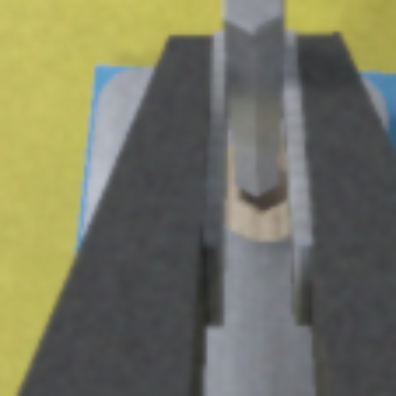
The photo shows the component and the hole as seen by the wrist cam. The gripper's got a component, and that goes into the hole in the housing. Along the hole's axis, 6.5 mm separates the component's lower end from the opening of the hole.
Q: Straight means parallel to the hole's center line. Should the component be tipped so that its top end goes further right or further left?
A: left
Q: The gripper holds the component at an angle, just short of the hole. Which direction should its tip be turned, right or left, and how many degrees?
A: Right, 4 degrees
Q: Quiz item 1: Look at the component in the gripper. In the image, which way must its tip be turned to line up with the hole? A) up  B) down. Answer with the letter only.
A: A
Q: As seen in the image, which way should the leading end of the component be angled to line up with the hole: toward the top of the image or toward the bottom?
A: top
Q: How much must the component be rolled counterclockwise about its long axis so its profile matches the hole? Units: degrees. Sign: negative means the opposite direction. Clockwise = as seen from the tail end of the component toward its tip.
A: -4
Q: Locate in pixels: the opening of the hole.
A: [264, 185]
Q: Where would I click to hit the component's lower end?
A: [256, 174]
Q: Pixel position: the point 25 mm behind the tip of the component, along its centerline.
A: [255, 114]
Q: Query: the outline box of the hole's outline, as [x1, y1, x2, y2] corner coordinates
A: [241, 161, 288, 210]
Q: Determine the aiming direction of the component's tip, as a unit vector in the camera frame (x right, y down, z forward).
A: [0.02, 0.39, 0.92]
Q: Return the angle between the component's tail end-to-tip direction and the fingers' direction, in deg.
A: 54°
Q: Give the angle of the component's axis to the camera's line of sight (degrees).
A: 17°
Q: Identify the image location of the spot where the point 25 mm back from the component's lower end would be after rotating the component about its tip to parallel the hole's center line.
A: [240, 128]
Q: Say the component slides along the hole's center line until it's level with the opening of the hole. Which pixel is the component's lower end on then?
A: [260, 183]
